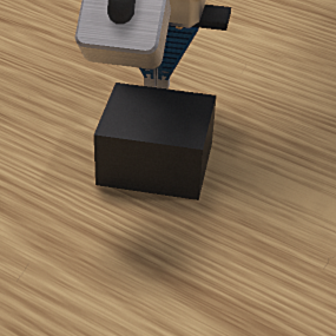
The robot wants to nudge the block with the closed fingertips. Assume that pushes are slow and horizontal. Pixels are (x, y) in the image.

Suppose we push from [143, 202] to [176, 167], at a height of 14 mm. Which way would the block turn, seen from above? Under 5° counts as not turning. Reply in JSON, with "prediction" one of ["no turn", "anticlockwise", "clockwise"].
{"prediction": "anticlockwise"}
